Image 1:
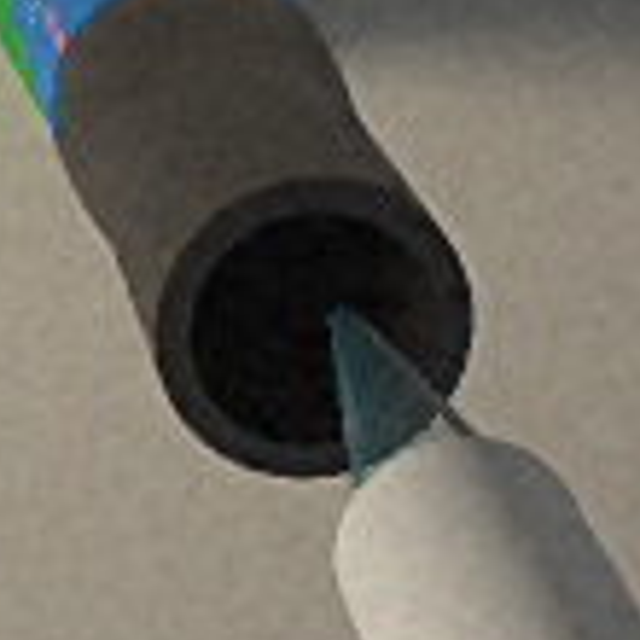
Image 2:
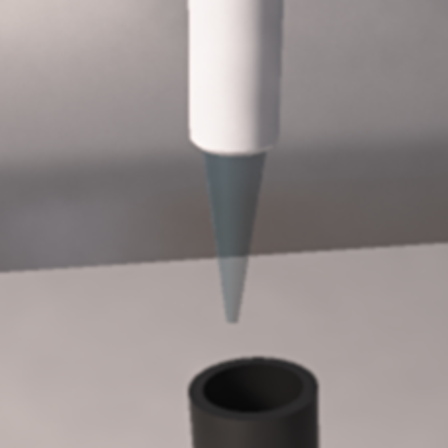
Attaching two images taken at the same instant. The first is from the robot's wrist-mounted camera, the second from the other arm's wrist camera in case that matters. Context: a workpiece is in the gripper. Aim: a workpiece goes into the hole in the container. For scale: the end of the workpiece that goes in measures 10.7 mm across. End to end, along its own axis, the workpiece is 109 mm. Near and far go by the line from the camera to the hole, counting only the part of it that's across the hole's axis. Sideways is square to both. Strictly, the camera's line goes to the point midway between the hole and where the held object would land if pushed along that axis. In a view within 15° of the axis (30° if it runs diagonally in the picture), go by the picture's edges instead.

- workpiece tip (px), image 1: [345, 320]
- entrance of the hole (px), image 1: [313, 330]
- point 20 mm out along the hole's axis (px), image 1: [364, 425]
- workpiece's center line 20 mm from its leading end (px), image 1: [406, 443]
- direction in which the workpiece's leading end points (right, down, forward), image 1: [-0.01, -0.40, 0.92]
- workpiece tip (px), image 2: [232, 320]
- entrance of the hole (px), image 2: [252, 387]
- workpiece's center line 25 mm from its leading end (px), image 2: [234, 188]
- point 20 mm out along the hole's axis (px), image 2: [248, 286]
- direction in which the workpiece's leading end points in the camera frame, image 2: [0.00, 0.83, 0.56]
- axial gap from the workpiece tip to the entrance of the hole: 11.8 mm
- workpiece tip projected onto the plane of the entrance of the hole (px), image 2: [235, 378]
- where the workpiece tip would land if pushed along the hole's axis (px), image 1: [315, 269]

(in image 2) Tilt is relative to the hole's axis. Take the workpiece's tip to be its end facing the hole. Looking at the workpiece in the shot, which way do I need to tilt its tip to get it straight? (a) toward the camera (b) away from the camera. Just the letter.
a

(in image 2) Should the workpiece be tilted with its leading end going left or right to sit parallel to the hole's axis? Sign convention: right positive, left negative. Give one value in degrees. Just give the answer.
3

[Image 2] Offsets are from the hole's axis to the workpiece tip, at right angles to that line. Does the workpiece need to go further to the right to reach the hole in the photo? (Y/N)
Y

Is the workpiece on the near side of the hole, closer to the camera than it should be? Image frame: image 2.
No

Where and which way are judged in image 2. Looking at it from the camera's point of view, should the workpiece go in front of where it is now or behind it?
front

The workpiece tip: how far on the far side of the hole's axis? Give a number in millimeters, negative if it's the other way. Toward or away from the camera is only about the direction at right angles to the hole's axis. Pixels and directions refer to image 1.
-4.1
